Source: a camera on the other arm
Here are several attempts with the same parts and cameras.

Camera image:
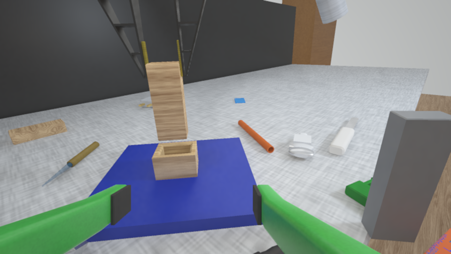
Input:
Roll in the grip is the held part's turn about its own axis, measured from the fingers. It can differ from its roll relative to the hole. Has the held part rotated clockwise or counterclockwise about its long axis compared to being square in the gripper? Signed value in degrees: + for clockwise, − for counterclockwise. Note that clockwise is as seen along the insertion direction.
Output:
0
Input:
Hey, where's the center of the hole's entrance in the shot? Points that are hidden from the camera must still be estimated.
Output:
(175, 148)

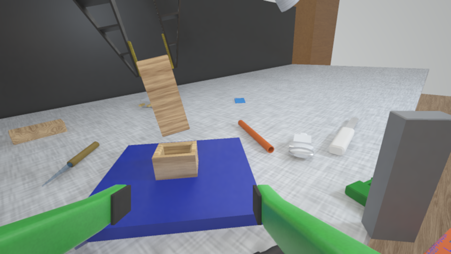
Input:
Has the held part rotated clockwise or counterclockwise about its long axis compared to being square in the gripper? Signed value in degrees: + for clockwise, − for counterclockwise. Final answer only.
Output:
0
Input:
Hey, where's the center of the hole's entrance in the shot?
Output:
(175, 148)

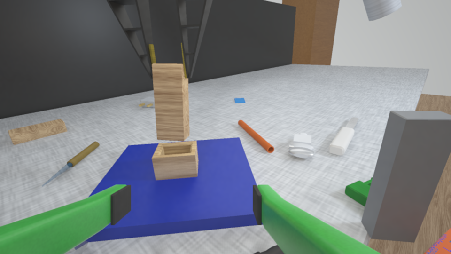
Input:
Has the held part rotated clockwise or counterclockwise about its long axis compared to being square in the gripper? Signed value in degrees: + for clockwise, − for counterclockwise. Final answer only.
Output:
0
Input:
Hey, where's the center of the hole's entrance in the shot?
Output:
(175, 148)

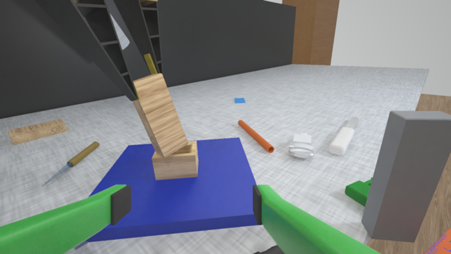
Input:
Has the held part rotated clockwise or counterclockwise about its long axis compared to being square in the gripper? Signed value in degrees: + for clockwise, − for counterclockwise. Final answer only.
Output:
+31
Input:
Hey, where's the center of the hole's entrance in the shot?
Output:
(175, 148)

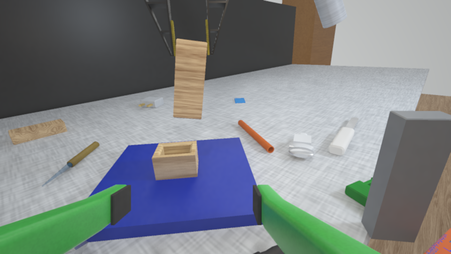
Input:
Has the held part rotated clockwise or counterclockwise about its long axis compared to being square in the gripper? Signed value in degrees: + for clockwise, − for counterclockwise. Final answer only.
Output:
0
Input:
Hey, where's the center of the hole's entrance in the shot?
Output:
(175, 148)

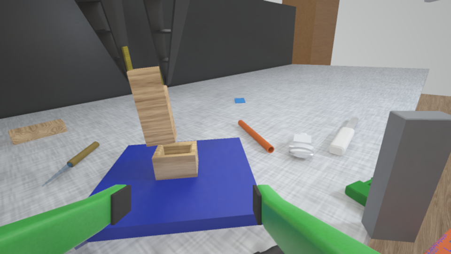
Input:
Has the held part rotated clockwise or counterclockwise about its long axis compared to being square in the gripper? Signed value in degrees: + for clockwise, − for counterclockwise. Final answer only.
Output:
-25
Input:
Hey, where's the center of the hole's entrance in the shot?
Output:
(175, 148)

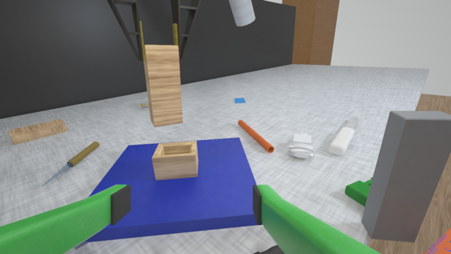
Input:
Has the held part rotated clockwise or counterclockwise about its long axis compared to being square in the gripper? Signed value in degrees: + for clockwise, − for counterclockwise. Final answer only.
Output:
+5
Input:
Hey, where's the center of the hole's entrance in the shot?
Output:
(175, 148)

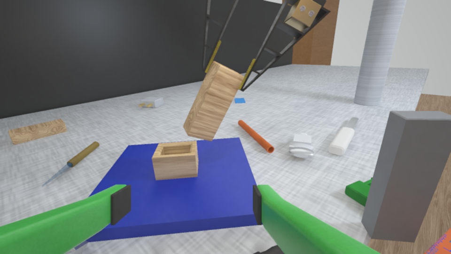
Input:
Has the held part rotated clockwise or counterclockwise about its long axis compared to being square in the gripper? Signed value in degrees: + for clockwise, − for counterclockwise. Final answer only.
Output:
-29
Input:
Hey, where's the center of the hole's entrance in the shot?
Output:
(175, 148)
